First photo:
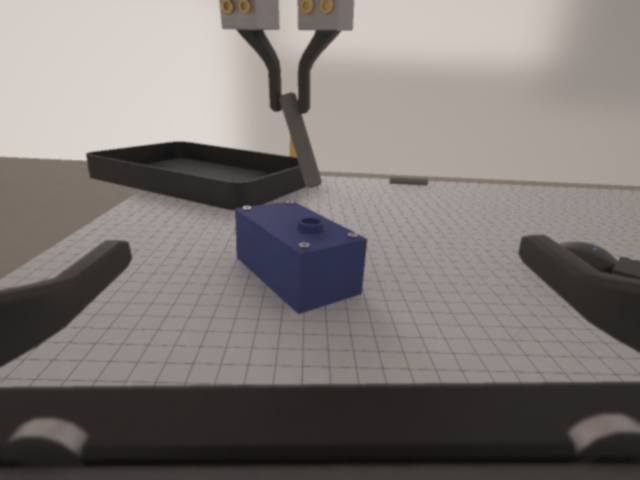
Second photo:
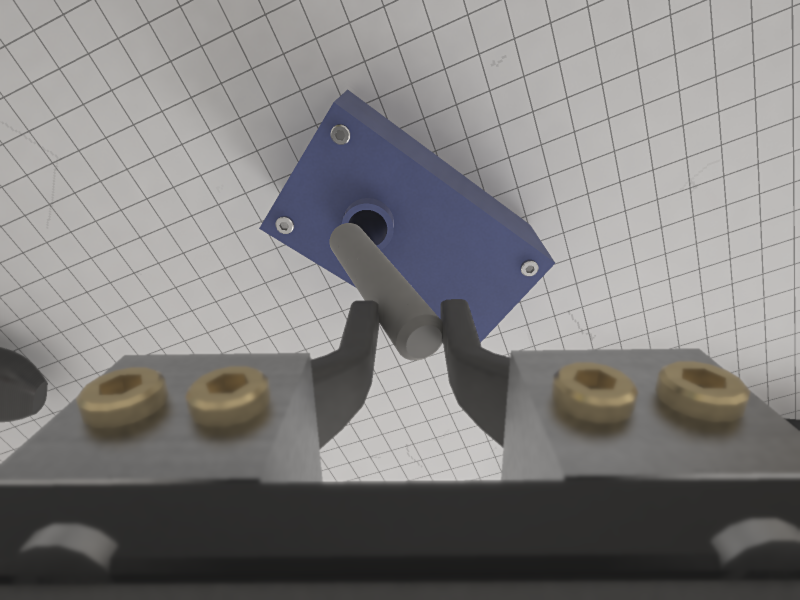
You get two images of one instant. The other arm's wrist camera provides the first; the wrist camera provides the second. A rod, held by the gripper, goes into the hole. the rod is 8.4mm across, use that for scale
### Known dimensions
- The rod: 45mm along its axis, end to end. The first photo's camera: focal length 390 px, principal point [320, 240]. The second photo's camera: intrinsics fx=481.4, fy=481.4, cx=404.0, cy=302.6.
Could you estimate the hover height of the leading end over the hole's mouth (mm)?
20.6 mm
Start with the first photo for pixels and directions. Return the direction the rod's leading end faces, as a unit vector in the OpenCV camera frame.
[0.29, 0.93, 0.23]
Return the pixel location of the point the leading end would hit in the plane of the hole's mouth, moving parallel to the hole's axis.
[313, 225]
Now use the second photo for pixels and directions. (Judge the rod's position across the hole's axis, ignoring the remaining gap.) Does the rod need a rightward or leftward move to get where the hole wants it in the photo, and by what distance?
Rightward, 4.5 mm
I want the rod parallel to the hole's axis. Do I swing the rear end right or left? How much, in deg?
left, 21 degrees
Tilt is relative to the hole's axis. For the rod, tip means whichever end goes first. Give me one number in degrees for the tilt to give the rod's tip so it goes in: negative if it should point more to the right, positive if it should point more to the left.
-21°
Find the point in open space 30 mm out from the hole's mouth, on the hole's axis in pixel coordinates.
[357, 277]
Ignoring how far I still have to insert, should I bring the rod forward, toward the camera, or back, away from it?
I should bring it back.
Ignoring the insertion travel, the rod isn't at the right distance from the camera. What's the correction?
Move it farther from the camera.
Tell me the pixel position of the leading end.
[346, 238]
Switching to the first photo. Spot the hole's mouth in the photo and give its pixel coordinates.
[310, 221]
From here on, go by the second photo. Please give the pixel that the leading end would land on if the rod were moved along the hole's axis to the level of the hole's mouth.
[354, 210]
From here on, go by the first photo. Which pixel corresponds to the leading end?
[314, 186]
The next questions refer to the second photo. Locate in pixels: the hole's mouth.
[367, 228]
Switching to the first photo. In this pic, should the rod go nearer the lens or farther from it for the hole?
Farther
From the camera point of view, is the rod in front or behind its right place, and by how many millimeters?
In front, 6.0 mm
